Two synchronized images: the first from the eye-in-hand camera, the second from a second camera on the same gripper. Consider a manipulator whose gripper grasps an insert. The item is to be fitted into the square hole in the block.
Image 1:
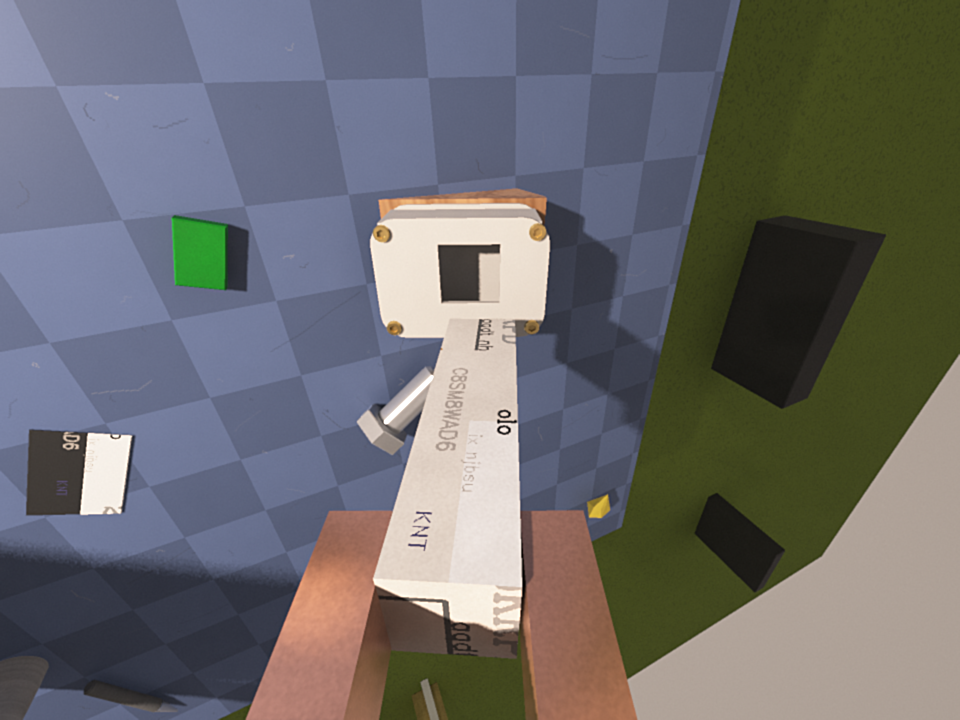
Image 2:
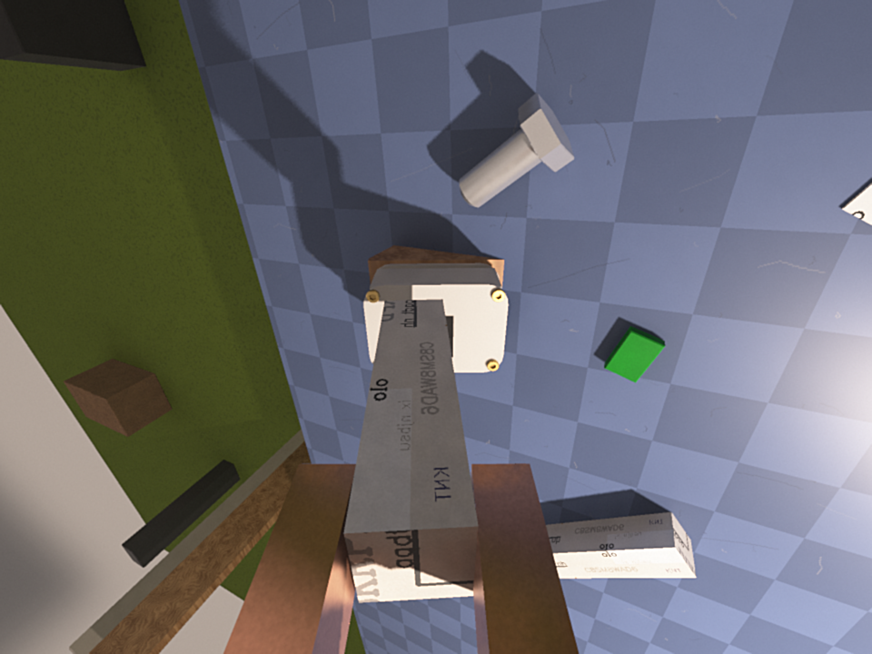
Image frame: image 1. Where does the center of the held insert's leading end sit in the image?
(482, 347)
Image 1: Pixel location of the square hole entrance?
(469, 274)
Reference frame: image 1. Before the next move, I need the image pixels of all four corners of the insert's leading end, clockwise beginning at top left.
(449, 318), (515, 319), (513, 374), (452, 373)
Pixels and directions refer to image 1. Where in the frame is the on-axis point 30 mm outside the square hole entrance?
(467, 302)
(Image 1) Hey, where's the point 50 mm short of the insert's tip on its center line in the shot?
(472, 430)
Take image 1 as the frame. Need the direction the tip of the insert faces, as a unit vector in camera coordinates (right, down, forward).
[0.06, -0.52, 0.85]
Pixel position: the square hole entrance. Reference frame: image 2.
(429, 337)
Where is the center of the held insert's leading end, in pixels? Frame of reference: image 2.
(414, 325)
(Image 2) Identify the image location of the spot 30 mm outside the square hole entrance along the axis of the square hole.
(427, 370)
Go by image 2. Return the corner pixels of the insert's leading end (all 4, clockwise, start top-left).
(384, 300), (442, 299), (442, 348), (388, 350)
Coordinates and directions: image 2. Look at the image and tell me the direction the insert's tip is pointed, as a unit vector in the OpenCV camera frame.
[-0.05, -0.48, 0.87]
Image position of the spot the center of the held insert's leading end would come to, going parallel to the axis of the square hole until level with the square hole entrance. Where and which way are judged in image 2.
(417, 301)
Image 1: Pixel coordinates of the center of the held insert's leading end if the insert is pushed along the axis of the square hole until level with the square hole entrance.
(482, 320)
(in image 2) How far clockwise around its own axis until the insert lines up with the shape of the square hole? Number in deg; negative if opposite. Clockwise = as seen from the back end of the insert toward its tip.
0.0
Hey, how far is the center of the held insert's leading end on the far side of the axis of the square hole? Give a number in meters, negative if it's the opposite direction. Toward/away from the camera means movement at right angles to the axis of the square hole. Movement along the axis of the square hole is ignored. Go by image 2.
-0.0207
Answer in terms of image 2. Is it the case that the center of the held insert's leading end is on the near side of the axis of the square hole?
Yes
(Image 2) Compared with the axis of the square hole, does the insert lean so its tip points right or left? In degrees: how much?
Left, 3.2 deg
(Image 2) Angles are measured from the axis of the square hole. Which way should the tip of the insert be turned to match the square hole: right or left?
Right
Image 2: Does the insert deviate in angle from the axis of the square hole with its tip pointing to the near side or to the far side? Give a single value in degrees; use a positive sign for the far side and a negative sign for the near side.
0.4
